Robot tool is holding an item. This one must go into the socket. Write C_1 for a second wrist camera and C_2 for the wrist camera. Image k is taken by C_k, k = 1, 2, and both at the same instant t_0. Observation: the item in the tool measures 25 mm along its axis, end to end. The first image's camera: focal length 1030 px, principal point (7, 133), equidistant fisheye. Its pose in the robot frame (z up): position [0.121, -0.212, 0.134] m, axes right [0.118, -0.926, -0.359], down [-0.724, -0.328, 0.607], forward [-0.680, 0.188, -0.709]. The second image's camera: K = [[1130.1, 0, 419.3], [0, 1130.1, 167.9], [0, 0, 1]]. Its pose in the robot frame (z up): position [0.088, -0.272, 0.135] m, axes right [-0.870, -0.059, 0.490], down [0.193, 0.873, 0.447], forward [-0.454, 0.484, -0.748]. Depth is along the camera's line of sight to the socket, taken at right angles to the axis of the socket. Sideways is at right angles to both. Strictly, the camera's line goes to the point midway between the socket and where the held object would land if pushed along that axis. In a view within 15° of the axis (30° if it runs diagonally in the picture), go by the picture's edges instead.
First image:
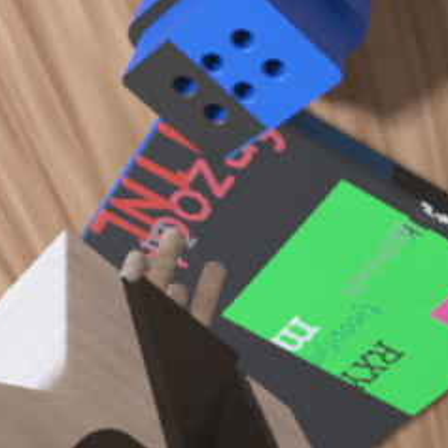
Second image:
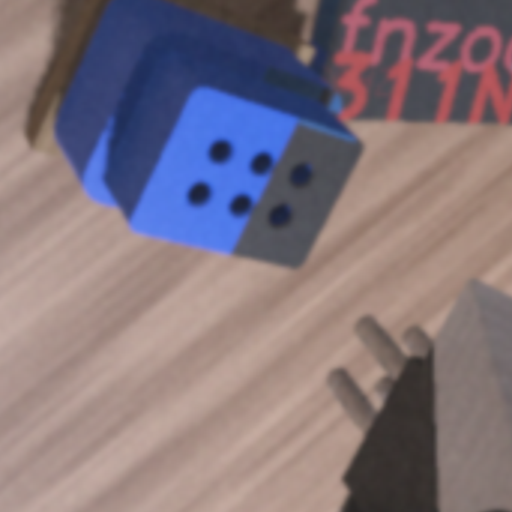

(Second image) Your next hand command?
It's lined up and straight, so push it straight in.
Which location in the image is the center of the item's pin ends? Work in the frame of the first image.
(158, 274)
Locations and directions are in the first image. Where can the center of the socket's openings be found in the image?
(228, 78)
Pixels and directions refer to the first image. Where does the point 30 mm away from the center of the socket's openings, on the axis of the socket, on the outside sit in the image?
(163, 259)
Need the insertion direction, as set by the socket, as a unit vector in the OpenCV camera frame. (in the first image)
[0.36, -0.61, 0.71]
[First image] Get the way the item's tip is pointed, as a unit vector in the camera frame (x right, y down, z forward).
[0.36, -0.61, 0.71]
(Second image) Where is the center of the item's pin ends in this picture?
(397, 360)
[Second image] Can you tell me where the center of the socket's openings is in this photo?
(252, 184)
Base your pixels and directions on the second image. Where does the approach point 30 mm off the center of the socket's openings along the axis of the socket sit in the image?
(386, 346)
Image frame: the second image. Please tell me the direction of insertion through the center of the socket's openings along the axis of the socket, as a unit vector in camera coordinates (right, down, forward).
[-0.49, -0.45, 0.75]
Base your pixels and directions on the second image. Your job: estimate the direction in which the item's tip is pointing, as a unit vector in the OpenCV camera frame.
[-0.49, -0.45, 0.75]
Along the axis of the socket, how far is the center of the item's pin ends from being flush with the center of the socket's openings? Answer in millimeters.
32.0 mm
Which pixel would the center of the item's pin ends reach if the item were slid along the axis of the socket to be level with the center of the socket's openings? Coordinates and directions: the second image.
(252, 184)
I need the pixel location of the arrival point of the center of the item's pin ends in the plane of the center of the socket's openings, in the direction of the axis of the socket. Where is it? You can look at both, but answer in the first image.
(228, 78)
